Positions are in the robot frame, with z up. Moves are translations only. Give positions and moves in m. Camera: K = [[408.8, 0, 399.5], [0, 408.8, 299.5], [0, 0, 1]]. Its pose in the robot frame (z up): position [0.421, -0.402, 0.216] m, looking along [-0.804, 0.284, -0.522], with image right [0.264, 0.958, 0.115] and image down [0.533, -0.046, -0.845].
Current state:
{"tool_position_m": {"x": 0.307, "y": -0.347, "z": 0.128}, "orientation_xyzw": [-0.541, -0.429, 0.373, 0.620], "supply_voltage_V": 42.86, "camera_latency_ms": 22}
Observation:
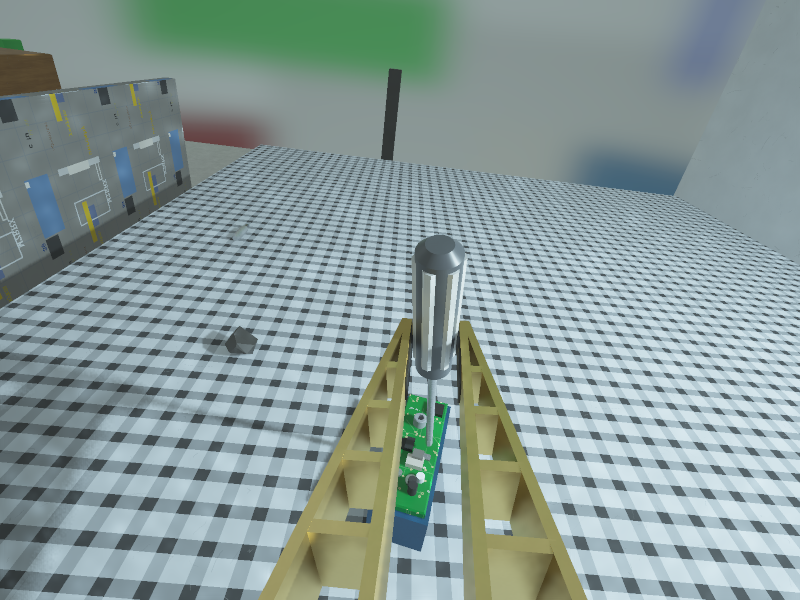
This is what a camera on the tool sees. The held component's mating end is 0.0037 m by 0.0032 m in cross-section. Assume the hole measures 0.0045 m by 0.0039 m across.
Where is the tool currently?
{"x": 0.307, "y": -0.347, "z": 0.128}
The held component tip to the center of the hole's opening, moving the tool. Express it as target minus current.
{"x": -0.019, "y": 0.002, "z": -0.001}
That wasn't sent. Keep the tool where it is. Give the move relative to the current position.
{"x": 0.000, "y": 0.000, "z": 0.000}
